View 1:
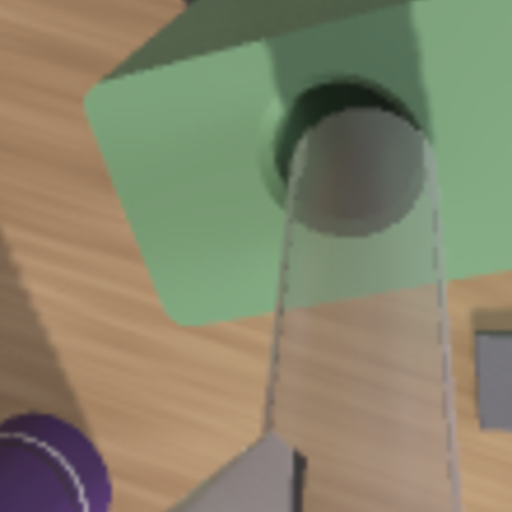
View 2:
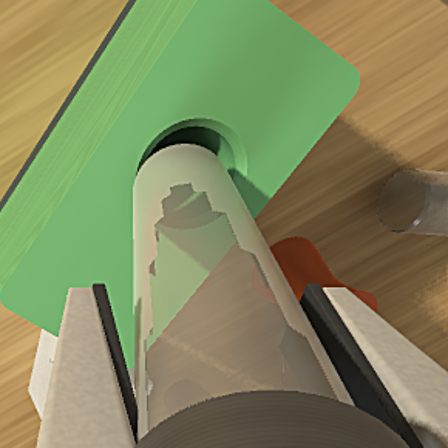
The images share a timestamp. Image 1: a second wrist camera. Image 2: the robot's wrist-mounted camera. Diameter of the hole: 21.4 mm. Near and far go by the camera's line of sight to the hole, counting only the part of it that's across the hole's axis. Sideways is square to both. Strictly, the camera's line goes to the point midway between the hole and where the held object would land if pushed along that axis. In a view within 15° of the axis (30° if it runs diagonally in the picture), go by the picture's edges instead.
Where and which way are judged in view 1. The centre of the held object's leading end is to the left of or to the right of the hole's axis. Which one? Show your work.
Leading end at (363, 171), hole at (340, 157)
Gap along the axis ≈ 3.4 mm
Pushed straight in, it lands at (368, 162)
Its miss has a component of 26.5 px to the right
Scale that way ≈ 6.94 px/mm
Offset = 26.5 / 6.94 = 3.8 mm
Final answer: Right
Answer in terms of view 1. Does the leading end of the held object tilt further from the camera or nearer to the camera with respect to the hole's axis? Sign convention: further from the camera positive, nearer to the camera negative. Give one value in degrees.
-2
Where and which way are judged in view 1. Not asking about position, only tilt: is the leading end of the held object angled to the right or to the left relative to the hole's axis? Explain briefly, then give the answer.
Leading end at (363, 171)
50 mm back along its center line: (359, 398)
If it were straight, that would be at (272, 343)
The difference has a component of 103.8 px to the right
At about 9.14 px/mm, that's 103.8 / 9.14 = 11.4 mm
Its rear end leans asin(11.4 / 50) = 13° that way, so its leading end points to the left
Final answer: Left
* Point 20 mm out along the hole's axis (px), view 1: (308, 213)
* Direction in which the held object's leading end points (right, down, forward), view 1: [0.05, -0.58, 0.81]
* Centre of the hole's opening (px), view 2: (191, 175)
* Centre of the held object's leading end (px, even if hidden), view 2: (179, 189)
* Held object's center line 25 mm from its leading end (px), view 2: (188, 221)
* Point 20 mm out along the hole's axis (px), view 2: (222, 196)
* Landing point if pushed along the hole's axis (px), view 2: (175, 186)
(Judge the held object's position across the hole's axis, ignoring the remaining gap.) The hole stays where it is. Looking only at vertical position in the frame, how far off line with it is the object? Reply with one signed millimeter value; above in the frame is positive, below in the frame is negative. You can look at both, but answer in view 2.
-2.4 mm
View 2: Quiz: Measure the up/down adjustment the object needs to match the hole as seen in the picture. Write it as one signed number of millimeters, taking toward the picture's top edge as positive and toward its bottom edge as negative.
+2.4 mm
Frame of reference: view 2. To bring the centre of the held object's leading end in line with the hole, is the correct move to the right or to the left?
Right
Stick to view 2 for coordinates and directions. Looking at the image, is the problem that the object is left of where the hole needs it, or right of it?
It's left of it.
